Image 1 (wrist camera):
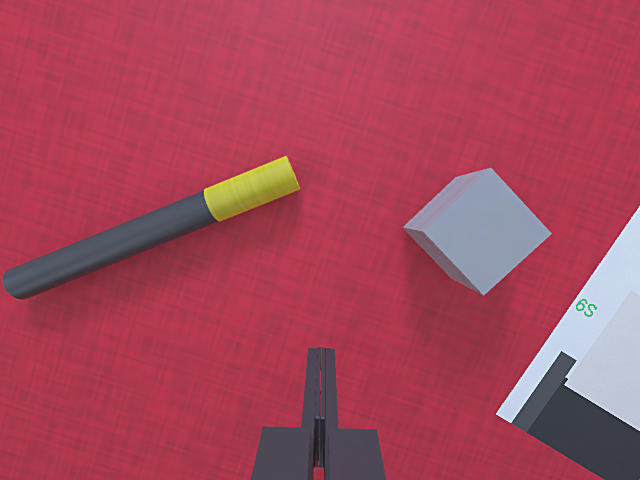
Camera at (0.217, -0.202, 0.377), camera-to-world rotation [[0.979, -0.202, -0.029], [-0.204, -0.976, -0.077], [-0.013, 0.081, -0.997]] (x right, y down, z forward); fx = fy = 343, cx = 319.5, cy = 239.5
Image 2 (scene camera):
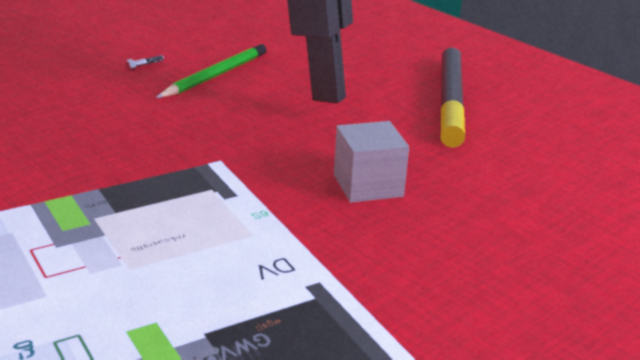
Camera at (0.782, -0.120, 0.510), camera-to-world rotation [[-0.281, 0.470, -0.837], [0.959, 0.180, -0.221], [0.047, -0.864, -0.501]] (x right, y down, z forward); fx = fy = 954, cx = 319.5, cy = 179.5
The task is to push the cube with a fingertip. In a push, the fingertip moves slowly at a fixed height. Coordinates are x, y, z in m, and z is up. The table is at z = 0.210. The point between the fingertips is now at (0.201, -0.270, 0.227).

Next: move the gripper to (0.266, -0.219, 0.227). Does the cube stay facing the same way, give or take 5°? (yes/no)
no

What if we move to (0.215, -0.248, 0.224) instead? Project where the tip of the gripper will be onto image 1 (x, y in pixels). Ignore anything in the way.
(340, 313)

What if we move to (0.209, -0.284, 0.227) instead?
(344, 394)

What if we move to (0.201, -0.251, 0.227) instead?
(312, 326)

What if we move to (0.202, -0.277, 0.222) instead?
(326, 375)

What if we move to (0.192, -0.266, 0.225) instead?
(301, 361)

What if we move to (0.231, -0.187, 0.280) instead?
(363, 150)
